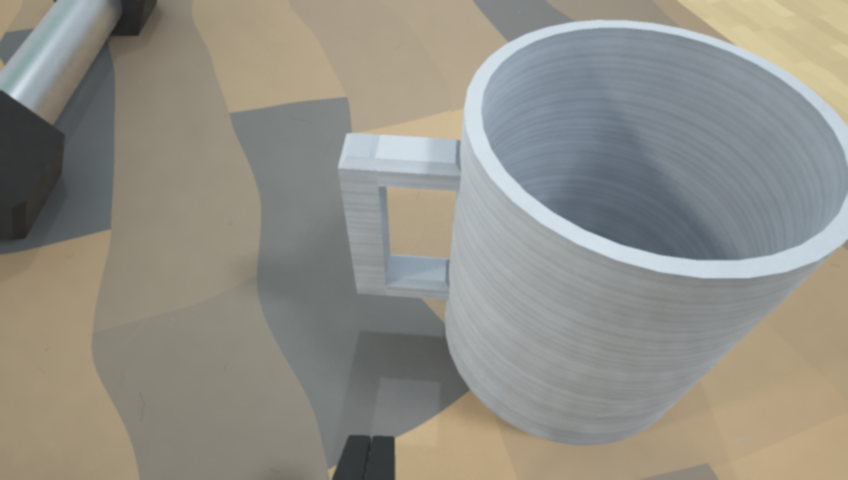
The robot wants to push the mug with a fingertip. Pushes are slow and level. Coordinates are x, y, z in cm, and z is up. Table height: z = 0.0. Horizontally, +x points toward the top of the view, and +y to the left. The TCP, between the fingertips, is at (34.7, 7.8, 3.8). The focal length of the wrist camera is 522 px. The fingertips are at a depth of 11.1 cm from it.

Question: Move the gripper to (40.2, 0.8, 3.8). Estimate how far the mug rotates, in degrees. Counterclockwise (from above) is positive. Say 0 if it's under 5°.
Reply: 35

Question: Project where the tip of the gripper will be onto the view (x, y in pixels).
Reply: (634, 263)

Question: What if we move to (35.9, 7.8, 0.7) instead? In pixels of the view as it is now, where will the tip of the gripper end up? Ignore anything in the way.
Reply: (381, 456)

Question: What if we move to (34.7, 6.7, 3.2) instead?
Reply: (425, 479)
